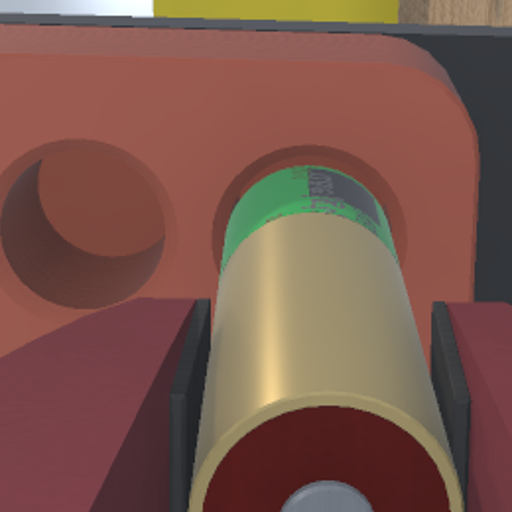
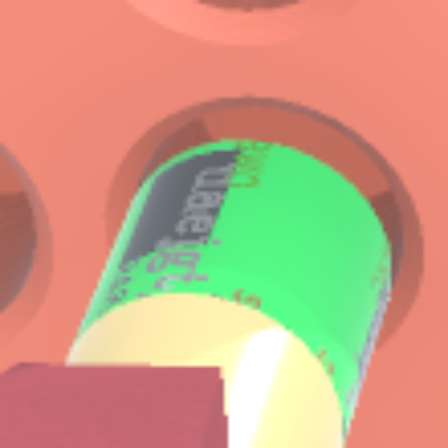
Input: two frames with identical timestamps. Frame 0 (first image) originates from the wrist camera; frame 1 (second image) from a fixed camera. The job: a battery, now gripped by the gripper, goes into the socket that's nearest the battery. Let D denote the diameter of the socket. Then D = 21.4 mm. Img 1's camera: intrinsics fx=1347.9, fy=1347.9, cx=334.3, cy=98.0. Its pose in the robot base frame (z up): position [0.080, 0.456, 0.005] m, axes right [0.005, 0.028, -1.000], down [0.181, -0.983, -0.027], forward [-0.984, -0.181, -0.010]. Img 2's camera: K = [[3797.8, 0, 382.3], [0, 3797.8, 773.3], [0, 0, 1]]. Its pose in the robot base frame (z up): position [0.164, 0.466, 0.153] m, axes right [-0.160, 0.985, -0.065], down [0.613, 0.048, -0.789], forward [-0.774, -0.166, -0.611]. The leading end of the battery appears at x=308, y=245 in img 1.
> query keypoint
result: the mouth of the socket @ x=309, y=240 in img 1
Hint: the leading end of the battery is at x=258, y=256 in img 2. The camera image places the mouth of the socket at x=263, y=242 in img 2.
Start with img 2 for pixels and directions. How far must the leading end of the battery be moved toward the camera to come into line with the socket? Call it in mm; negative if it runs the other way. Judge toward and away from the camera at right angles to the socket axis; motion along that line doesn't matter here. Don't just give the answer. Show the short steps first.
Img 2: tip at x=258, y=256, socket at x=263, y=242
Img 1: tip at x=308, y=245, socket at x=309, y=240
Let g be the gap along the axis, d the offset away from img 2's camera, and s the offset to the right in img 2
s ≈ 0.0 mm
In img 2 it looks 1.2 mm out along the axis: 0.53 g + 0.85 d = 1.2
In img 1 it looks -0.1 mm across the axis (right is positive): 0.93 d + 0.36 s = -0.1
Solving: g = 2.4 mm, d = -0.1 mm
Answer: -0.1

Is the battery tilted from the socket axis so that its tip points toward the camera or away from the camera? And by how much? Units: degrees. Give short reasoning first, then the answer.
Tip at x=258, y=256
10 mm back along its center line: x=232, y=328
If it were straight, that would be at x=233, y=324
The difference has a component of 4.2 px away from the camera
At about 11.19 px/mm, that's 4.2 / 11.19 = 0.4 mm
Its tail end leans asin(0.4 / 10) = 2° that way, so its tip points toward the camera
Answer: toward, 2°
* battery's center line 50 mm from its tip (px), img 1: x=319, y=412
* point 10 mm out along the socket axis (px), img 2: x=239, y=309
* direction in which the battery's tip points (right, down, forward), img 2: [0.17, -0.64, 0.75]
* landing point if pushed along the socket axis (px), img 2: x=264, y=240
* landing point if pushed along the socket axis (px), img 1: x=308, y=239
